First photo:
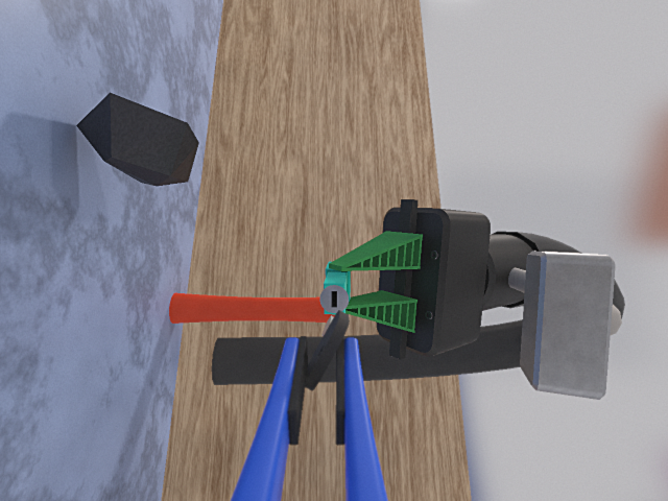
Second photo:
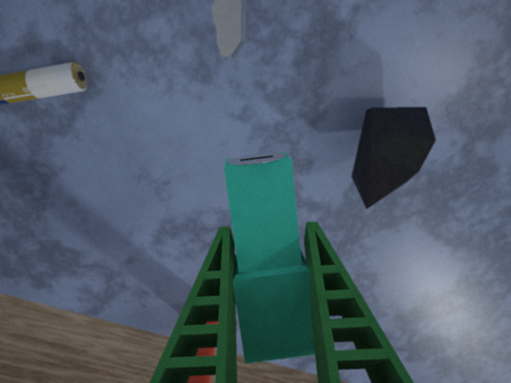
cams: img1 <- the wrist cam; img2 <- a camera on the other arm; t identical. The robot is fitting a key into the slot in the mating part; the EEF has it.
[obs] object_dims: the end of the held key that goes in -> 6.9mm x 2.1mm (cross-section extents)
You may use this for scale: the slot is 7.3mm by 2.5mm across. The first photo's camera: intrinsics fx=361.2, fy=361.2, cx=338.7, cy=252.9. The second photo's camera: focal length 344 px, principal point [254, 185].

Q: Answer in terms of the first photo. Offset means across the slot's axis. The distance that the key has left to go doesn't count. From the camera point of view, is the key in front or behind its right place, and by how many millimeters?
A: Behind, 3.4 mm
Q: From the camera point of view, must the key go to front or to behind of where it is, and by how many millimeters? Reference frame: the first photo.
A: To front, 3.4 mm
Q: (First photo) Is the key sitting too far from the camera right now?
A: Yes
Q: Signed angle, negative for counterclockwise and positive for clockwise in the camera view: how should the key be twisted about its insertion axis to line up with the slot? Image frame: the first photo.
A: -29°
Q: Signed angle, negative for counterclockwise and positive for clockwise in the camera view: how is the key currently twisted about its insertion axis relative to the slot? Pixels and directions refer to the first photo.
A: 29°
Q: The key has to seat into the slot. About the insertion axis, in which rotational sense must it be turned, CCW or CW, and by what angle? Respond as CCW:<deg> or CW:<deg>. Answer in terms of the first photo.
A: CCW:29
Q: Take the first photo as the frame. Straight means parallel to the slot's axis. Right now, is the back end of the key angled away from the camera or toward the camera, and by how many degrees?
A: Toward the camera, 9 degrees
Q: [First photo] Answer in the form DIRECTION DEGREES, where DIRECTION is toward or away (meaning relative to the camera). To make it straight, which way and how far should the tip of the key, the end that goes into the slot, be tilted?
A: toward 9
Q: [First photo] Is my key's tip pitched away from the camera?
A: Yes.
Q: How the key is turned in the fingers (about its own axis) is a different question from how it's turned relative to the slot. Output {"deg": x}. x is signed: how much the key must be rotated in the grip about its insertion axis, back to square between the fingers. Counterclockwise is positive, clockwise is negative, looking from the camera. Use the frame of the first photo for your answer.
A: {"deg": 29}
